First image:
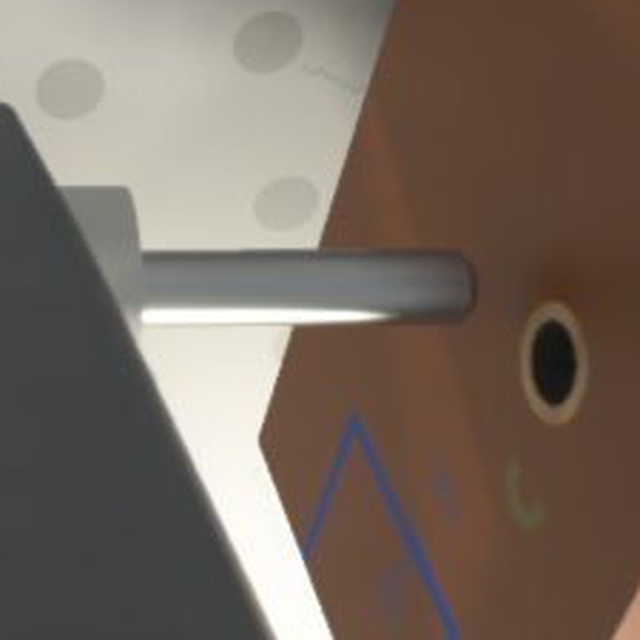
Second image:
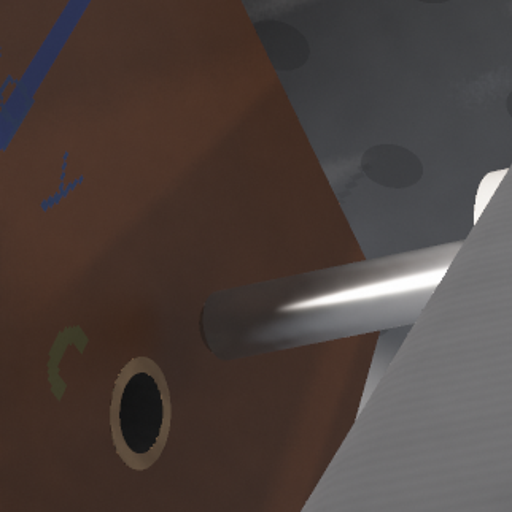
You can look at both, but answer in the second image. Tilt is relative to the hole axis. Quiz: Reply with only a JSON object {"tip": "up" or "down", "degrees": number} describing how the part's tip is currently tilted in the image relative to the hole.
{"tip": "down", "degrees": 6.0}
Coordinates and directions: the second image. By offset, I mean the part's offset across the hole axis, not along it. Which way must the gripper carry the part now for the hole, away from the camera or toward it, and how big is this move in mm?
Toward the camera, 3.9 mm.
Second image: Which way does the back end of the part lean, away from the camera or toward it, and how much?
Toward the camera, 2.5 degrees.
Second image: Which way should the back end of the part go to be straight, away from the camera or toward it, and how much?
Away from the camera, 2.5 degrees.
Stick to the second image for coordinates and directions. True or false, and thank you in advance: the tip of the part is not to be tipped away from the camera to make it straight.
True
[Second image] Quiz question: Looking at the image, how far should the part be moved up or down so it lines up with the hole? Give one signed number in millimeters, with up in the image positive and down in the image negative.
-4.3 mm
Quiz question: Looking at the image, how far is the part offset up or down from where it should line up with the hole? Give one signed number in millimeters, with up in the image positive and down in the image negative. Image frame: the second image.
+4.3 mm
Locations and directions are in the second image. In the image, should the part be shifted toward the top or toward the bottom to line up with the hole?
Toward the bottom
